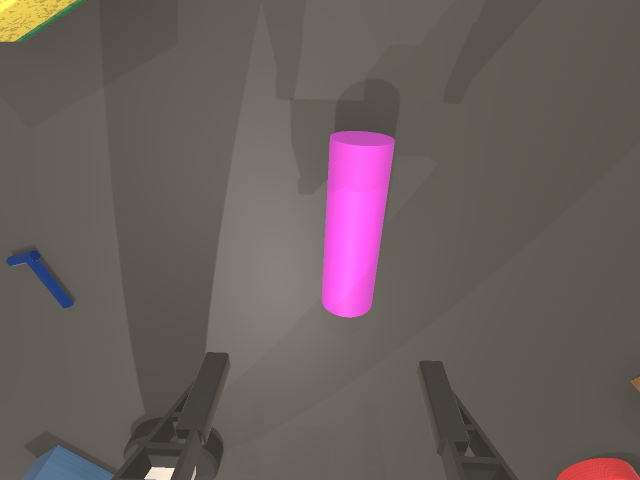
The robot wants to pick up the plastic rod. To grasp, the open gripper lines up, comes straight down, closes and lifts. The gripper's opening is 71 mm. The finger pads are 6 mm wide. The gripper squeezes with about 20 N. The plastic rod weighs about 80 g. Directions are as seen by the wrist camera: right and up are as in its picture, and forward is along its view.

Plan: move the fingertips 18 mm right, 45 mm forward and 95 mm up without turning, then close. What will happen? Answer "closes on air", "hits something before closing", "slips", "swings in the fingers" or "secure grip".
secure grip

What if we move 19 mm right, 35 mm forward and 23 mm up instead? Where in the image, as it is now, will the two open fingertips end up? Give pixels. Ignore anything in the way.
(288, 287) and (436, 292)

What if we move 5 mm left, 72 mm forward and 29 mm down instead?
(253, 366) and (375, 371)

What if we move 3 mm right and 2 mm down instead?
(236, 365) and (424, 373)
